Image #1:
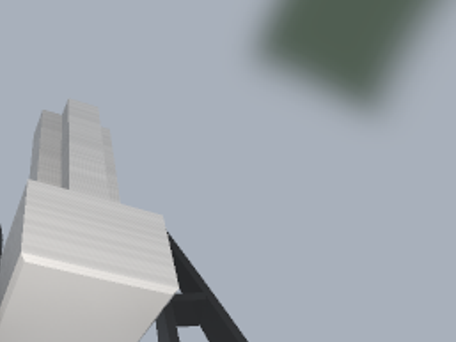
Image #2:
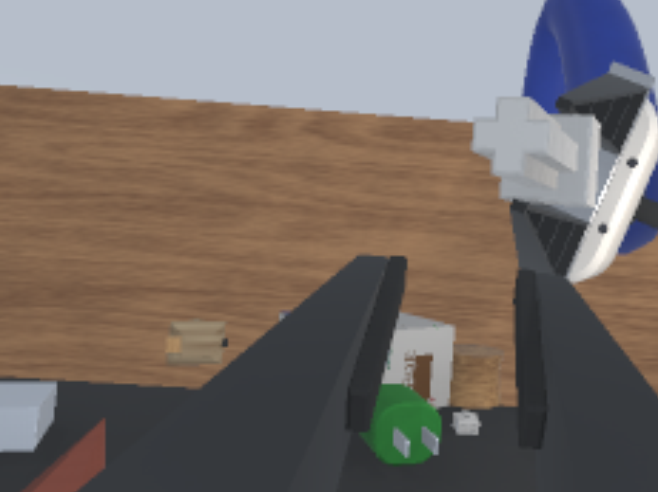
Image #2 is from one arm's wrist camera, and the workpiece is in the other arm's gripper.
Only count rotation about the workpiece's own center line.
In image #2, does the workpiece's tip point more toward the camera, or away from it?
toward
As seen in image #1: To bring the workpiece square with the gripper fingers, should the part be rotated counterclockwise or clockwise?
counterclockwise
